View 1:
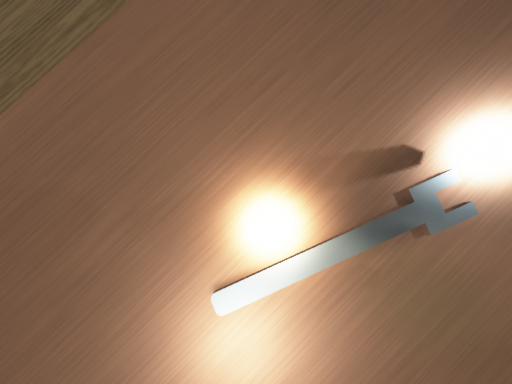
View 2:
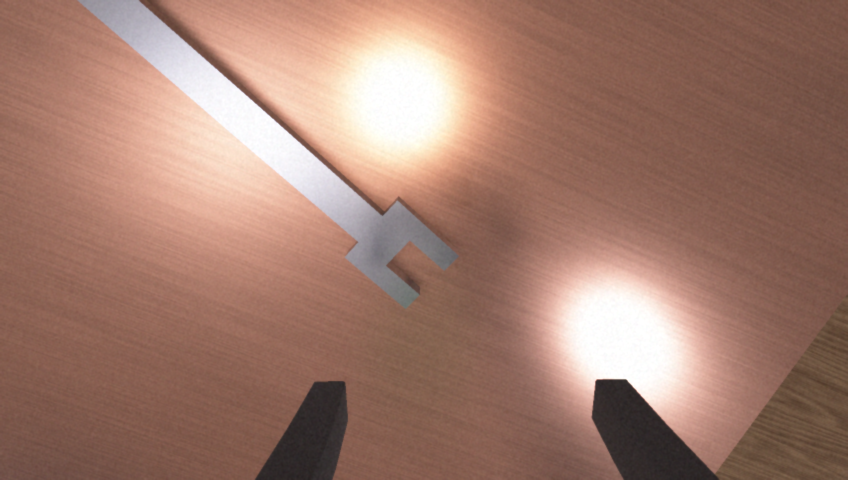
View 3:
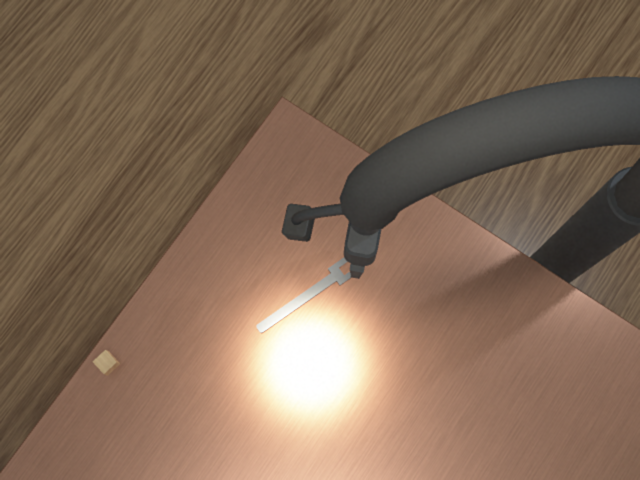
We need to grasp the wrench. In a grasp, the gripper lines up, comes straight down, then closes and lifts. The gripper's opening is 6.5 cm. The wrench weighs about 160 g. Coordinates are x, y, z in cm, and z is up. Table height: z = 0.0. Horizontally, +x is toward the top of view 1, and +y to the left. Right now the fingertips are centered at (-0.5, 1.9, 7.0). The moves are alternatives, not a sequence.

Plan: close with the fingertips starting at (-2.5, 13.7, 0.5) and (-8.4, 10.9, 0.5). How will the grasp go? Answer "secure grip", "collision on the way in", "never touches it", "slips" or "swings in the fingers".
secure grip

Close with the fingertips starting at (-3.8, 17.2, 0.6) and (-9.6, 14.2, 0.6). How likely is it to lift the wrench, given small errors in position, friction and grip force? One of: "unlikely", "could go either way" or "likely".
could go either way

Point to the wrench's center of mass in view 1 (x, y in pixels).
(352, 241)

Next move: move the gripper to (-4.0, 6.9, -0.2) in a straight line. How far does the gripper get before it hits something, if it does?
About 8.2 cm

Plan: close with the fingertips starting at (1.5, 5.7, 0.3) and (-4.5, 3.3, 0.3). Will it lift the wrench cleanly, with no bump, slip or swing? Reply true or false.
true

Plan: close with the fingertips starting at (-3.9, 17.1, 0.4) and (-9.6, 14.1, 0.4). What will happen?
It's held firmly, and lifts cleanly.

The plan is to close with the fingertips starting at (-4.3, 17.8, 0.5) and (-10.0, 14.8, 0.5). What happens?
It's held firmly, and lifts cleanly.

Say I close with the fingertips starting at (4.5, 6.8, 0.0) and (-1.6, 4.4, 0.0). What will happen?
A finger hits the wrench on the way in.
